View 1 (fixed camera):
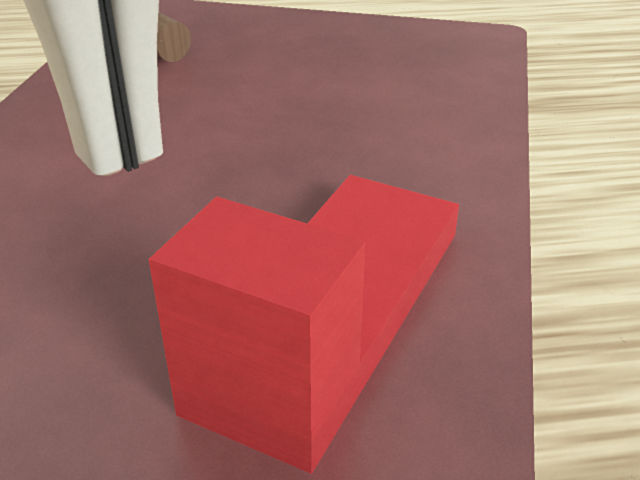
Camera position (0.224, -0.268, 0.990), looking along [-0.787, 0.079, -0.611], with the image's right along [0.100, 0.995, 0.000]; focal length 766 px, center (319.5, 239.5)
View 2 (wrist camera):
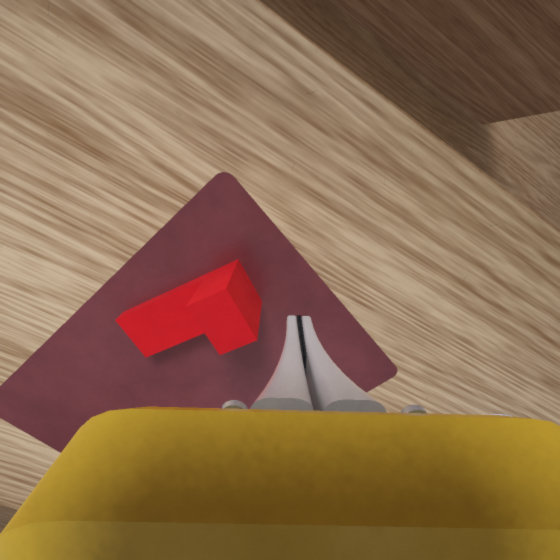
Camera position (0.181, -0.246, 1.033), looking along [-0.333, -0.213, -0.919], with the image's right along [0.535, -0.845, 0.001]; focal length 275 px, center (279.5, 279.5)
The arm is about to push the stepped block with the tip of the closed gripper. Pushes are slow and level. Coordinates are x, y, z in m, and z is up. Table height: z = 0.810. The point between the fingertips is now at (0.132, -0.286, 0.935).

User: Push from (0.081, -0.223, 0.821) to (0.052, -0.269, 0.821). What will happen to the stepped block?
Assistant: It slides, and turns clockwise by about 35° (seen from above).
